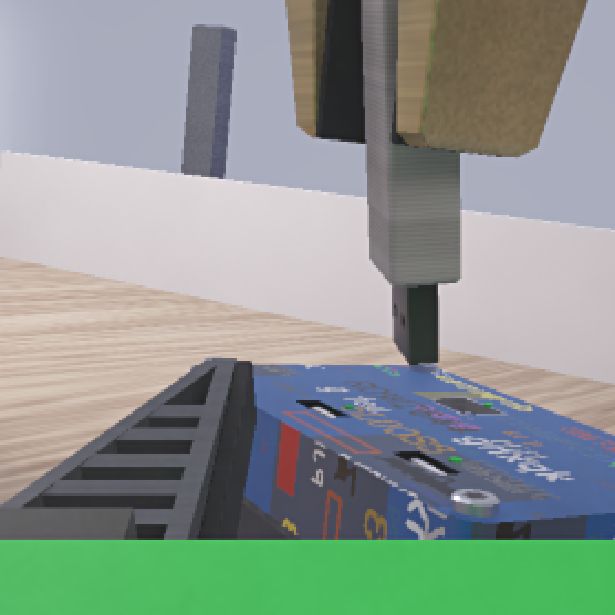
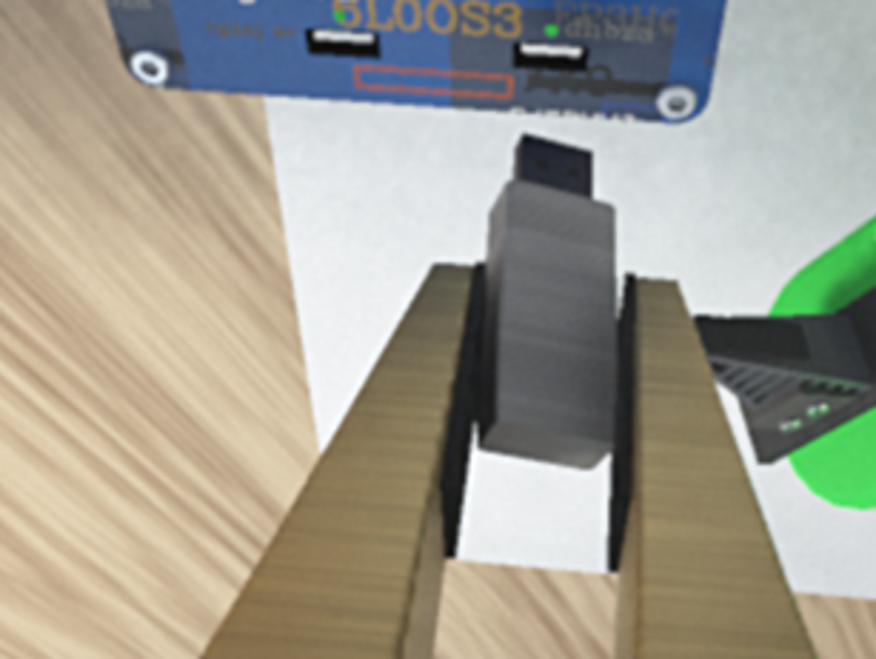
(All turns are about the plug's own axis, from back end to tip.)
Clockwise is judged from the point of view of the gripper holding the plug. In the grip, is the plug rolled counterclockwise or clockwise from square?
clockwise
